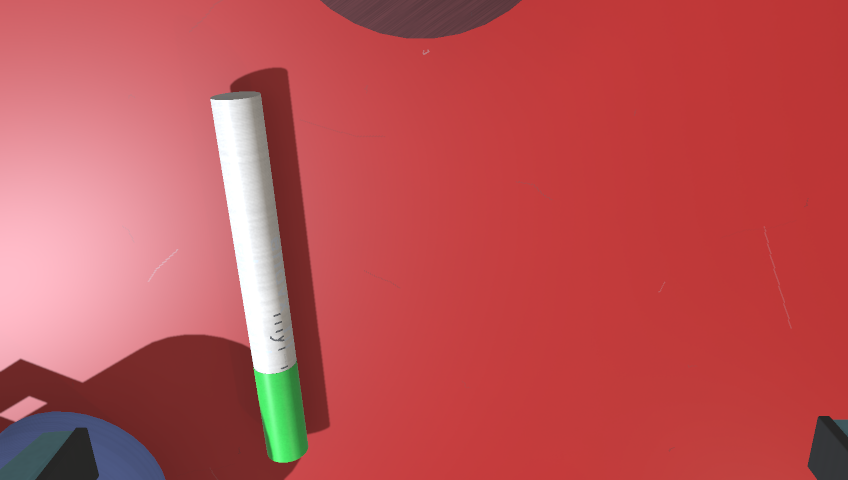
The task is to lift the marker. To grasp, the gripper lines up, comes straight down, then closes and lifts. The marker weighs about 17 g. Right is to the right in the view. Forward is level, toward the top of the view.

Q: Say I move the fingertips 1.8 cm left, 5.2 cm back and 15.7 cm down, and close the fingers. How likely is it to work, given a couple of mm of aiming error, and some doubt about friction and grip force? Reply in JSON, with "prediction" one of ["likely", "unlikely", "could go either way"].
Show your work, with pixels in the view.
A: Open fingertips: [269, 287] and [513, 282]
Their height above the table: 0.5 cm
Way in: a finger hits the marker at [260, 310].
Answer: {"prediction": "unlikely"}

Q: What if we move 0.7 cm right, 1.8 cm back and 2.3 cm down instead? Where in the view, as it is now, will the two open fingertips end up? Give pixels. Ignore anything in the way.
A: [216, 446] and [757, 438]

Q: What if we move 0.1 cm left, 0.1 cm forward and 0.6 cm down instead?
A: [105, 419] and [782, 408]
